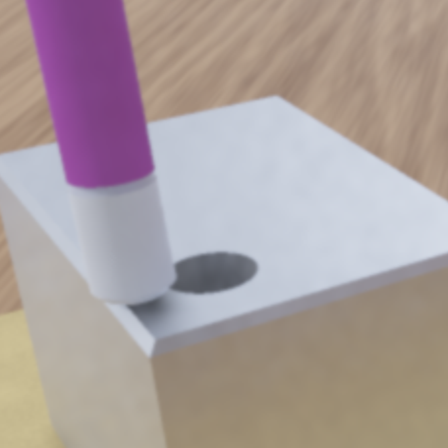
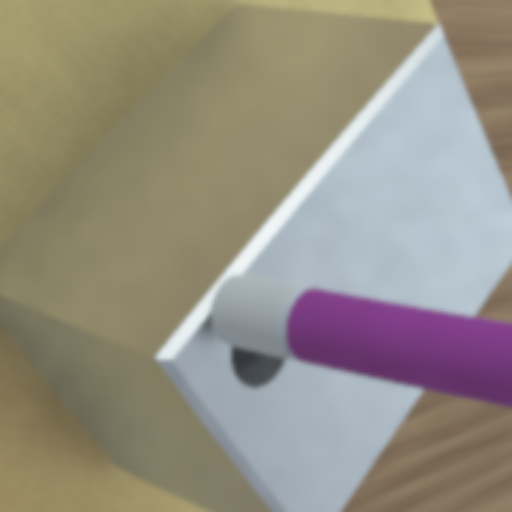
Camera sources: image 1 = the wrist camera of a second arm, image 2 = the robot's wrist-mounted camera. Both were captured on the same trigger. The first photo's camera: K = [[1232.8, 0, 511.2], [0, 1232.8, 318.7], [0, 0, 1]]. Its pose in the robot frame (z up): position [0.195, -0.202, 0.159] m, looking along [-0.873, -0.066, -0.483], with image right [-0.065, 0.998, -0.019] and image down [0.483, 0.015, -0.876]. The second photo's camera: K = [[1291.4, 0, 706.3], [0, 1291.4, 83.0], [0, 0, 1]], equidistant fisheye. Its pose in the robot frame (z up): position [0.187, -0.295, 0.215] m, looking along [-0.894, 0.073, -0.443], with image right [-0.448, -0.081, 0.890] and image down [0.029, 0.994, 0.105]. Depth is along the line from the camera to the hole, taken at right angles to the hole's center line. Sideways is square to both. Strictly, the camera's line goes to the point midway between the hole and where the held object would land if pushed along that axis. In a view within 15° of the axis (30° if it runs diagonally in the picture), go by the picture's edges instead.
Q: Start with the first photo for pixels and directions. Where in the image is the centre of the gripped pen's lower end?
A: [135, 291]

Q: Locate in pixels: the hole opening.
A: [210, 272]

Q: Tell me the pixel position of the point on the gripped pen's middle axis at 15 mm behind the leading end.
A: [107, 159]

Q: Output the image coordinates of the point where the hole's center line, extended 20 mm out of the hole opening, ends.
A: [184, 102]

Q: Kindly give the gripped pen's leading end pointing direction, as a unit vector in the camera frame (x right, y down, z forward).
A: [0.06, 0.91, 0.42]

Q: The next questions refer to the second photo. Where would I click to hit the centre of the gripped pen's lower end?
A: [230, 308]

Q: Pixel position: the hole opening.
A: [260, 348]

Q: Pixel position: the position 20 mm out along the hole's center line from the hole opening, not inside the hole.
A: [375, 385]

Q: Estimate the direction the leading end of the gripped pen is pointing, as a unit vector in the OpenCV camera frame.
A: [-0.92, -0.06, 0.39]

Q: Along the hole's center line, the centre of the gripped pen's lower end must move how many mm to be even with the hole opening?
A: 0.6 mm

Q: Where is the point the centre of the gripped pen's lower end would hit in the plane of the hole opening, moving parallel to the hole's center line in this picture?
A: [226, 307]

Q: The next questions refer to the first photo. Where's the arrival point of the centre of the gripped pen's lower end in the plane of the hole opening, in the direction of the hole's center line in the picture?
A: [136, 296]

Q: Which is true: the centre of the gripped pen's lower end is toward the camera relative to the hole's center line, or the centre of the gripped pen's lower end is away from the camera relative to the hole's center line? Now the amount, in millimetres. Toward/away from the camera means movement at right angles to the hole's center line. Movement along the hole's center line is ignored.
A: toward, 3.3 mm

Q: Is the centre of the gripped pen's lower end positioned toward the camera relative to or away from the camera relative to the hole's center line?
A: toward

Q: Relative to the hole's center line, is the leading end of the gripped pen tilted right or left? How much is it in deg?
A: right, 1.1°

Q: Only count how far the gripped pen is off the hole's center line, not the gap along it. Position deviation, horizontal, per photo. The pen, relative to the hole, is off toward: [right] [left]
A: Left

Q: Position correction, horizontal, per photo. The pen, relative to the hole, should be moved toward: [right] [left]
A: Right

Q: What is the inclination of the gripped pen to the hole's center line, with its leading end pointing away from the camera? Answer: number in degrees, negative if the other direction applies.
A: -4.5

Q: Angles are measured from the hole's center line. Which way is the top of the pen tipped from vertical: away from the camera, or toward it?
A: away

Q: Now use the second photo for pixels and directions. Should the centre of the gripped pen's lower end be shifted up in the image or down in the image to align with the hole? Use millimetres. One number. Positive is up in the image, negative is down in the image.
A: -3.7
